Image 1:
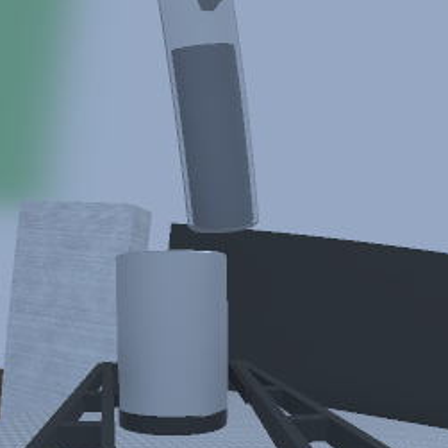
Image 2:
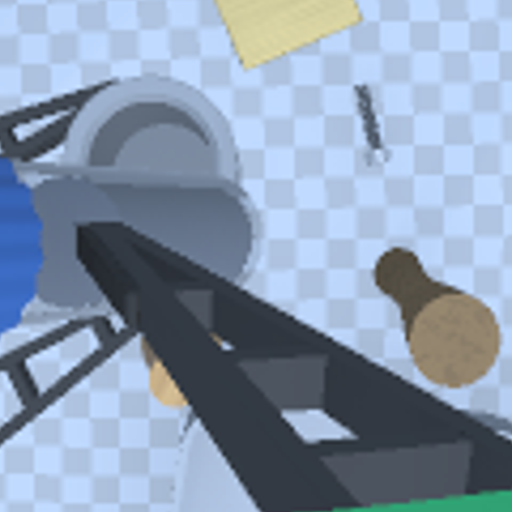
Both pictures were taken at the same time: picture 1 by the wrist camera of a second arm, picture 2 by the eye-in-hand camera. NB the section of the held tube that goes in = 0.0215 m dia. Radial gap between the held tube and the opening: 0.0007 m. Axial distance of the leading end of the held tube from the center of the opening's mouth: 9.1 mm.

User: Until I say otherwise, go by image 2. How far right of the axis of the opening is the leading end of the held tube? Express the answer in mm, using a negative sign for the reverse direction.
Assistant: 10.7

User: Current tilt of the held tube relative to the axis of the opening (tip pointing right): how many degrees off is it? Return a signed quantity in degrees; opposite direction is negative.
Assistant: 19.4

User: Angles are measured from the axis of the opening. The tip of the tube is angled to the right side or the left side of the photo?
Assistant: It is angled to the right side.

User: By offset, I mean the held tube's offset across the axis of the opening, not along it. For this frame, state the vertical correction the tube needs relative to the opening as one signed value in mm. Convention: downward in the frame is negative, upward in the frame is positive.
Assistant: +13.3 mm

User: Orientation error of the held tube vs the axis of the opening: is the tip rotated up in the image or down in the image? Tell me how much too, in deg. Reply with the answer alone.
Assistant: 1.8 degrees up

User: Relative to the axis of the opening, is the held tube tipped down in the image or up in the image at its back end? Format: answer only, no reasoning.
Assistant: down
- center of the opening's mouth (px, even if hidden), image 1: (170, 255)
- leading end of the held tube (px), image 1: (223, 226)
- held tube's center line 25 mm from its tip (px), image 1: (215, 143)
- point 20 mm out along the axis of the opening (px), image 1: (168, 187)
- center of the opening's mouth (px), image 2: (149, 163)
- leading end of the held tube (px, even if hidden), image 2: (207, 236)
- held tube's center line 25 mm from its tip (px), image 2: (148, 238)
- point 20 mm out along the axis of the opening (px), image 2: (139, 155)
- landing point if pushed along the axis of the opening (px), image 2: (208, 237)
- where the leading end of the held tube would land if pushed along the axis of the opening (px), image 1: (224, 256)

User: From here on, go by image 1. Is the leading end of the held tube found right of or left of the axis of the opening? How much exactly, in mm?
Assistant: 15.9 mm right

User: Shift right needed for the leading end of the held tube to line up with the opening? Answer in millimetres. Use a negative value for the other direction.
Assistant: -15.9
